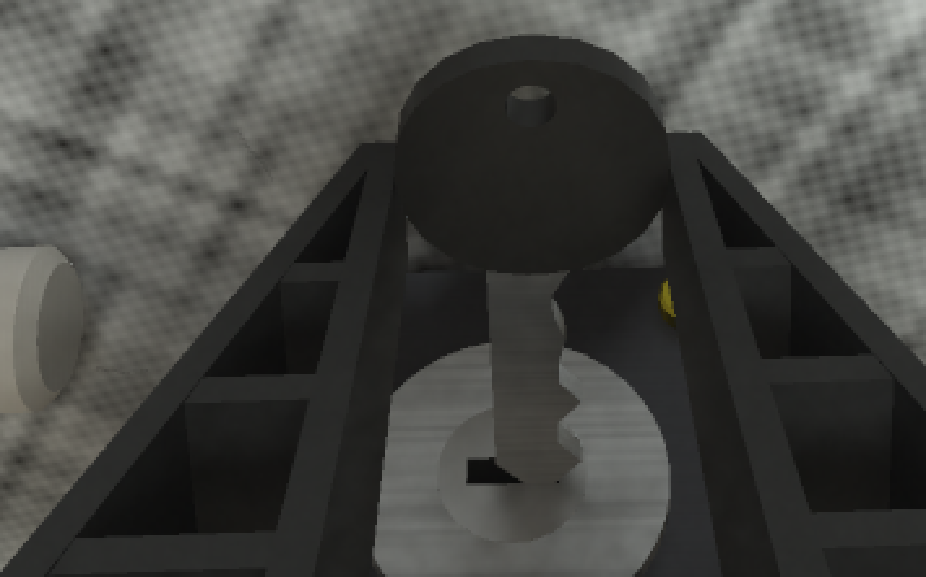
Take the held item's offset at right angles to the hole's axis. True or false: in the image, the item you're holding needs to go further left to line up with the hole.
True
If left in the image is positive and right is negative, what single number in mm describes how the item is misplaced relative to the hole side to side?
-3 mm
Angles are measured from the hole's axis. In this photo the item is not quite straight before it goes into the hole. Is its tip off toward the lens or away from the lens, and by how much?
Toward the lens, 3°
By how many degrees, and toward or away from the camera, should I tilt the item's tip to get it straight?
3 degrees, away from the camera.
